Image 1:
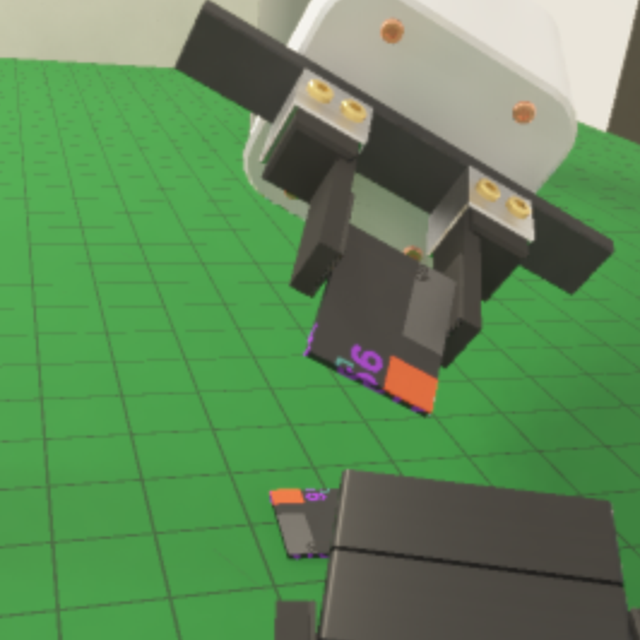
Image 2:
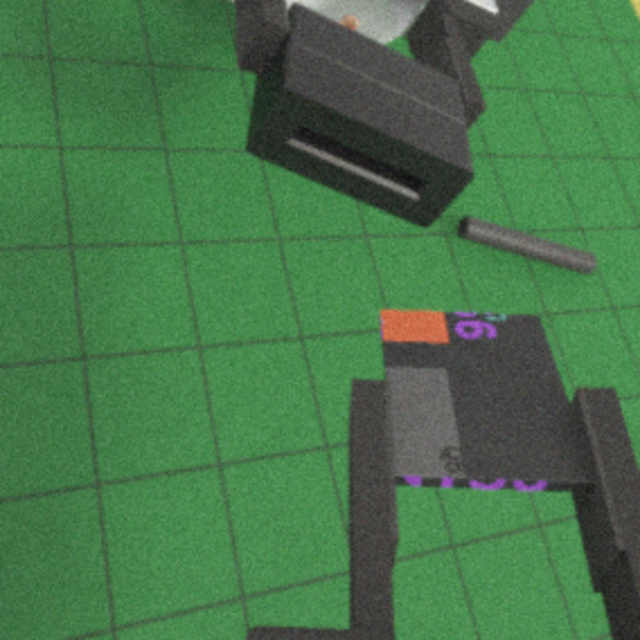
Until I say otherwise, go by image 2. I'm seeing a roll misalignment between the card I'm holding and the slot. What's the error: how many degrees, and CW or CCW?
27° CCW
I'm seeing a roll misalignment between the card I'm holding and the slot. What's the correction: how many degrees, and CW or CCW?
27° CW
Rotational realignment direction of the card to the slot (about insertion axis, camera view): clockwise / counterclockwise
clockwise
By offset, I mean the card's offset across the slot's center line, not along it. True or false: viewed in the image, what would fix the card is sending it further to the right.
False
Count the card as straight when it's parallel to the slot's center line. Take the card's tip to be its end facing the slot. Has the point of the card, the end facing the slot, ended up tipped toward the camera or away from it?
Away from it
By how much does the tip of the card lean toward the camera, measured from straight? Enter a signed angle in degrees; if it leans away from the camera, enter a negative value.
-12°
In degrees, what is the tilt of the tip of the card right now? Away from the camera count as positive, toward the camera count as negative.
+12°
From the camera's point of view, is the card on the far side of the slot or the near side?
The far side
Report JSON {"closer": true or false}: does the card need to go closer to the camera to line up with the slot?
{"closer": true}
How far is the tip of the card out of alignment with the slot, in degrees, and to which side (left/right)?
2 degrees, left
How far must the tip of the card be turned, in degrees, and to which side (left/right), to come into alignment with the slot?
2 degrees, right
